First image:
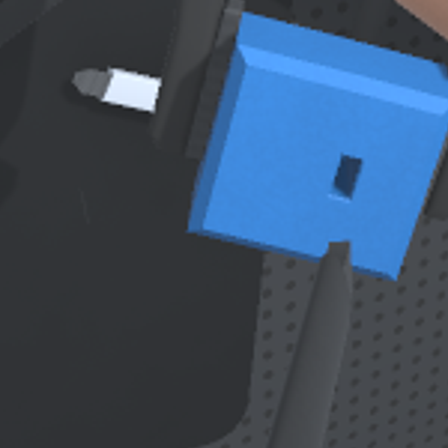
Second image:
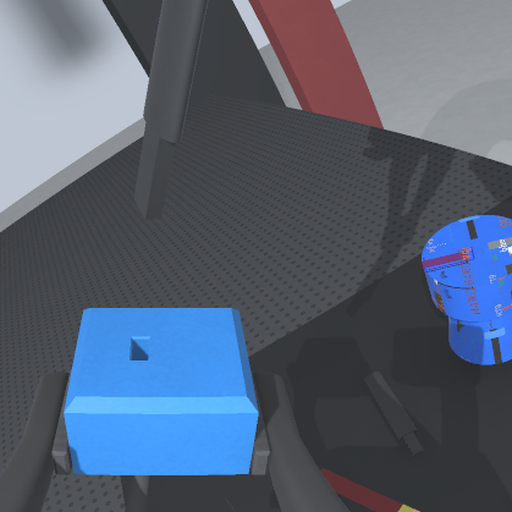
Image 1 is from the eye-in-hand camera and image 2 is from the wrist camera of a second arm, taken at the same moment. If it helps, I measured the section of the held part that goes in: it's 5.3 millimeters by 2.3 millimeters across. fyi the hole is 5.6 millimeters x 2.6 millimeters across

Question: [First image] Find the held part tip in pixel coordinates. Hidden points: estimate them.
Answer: [341, 263]
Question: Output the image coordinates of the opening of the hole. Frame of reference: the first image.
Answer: [345, 178]
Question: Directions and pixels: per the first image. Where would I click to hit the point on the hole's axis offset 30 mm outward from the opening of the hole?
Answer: [356, 290]
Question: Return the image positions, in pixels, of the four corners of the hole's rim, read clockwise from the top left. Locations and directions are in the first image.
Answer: [341, 156], [361, 161], [349, 200], [329, 195]
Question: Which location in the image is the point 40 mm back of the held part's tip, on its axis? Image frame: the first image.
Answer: [304, 408]
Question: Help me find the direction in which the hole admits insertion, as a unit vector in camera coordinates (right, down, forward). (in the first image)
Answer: [0.00, -0.51, 0.86]
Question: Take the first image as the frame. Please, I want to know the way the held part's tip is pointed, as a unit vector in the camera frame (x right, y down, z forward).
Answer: [0.12, -0.36, 0.93]
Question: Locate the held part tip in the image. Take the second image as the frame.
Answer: [147, 209]
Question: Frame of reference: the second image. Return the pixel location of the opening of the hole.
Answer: [140, 348]
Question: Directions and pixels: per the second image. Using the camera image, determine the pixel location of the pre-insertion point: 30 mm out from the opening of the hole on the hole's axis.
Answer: [136, 170]
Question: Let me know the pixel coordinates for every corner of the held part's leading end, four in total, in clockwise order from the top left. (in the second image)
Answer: [133, 199], [149, 198], [161, 219], [145, 220]
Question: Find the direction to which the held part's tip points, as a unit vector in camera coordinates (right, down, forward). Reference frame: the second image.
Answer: [-0.17, 0.74, 0.65]
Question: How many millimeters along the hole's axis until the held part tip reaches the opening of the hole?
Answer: 24.2 mm
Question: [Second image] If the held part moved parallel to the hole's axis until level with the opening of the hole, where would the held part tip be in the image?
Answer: [148, 347]
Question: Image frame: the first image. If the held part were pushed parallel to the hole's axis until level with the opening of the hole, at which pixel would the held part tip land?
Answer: [334, 176]
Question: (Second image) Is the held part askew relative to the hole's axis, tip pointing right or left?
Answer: left
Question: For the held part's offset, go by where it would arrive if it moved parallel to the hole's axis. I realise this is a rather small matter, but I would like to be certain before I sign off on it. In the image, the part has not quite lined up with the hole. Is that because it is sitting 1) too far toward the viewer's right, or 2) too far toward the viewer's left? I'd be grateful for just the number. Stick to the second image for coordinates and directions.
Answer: 1
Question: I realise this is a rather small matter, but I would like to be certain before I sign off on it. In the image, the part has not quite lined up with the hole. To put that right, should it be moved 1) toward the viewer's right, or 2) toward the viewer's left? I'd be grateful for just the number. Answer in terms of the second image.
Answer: 2
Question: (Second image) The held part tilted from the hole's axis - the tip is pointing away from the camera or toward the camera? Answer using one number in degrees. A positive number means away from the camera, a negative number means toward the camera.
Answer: 7.5
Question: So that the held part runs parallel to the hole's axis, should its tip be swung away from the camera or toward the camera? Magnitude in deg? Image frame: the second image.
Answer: toward, 7.5°
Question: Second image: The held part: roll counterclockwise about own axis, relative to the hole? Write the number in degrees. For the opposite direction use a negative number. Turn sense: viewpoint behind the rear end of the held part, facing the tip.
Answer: 20.0
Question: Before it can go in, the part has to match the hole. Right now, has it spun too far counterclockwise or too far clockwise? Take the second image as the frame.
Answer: counterclockwise
